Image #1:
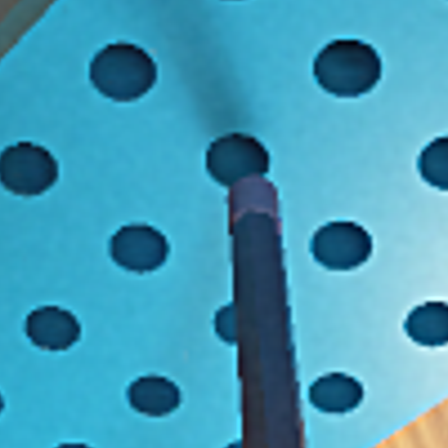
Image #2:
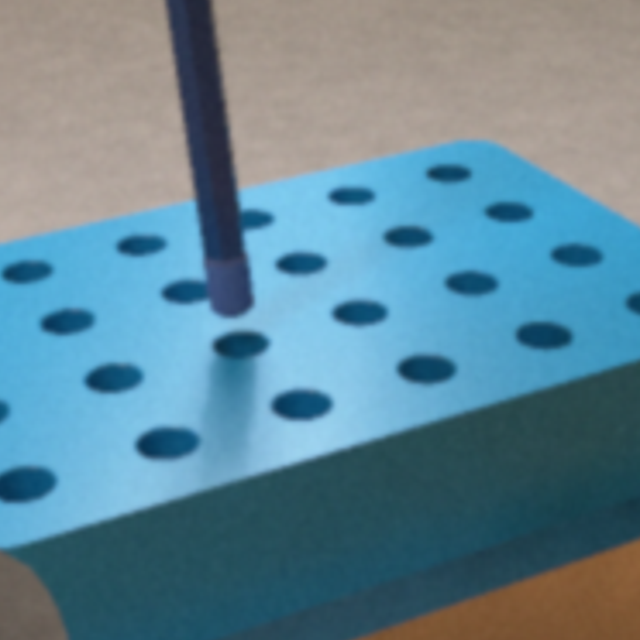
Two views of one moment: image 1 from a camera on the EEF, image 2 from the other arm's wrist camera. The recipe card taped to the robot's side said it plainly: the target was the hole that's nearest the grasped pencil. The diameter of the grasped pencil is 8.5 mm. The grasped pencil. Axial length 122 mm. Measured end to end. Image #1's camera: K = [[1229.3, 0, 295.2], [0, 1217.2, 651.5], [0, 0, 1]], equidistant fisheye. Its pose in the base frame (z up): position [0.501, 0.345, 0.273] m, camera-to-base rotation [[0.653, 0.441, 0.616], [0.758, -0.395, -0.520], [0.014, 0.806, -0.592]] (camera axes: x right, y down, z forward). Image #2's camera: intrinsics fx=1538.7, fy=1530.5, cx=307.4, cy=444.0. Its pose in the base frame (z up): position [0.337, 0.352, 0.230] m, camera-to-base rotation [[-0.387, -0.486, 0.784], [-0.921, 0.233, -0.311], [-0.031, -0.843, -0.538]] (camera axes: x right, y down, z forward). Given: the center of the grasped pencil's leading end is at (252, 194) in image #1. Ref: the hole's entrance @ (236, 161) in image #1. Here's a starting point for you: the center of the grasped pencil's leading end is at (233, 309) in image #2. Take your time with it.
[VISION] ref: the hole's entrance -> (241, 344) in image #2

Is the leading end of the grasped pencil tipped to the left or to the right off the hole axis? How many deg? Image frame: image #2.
right, 3.9°
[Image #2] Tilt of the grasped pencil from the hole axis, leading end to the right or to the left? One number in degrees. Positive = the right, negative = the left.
3.9
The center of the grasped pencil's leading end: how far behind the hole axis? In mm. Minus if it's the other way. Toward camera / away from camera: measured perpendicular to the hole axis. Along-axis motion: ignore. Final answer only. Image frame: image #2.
4
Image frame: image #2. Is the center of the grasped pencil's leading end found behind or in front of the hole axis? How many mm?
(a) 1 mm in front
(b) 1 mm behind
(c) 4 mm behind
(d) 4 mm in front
c
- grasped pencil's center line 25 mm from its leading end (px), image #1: (259, 275)
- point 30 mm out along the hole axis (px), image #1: (232, 261)
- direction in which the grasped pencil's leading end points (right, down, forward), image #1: [-0.07, -0.78, 0.62]
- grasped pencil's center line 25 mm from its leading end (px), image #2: (215, 188)
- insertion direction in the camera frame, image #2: [0.03, 0.84, 0.54]
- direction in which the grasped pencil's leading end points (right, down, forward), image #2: [0.10, 0.83, 0.55]
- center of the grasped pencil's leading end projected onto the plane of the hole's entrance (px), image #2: (234, 333)
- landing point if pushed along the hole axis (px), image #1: (252, 179)
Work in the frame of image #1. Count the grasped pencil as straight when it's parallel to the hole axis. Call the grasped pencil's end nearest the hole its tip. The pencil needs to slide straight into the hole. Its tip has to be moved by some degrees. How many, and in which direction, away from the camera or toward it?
2.5 degrees, toward the camera.
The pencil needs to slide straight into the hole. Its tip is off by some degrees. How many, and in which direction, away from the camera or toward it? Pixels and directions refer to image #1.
2.5 degrees, away from the camera.
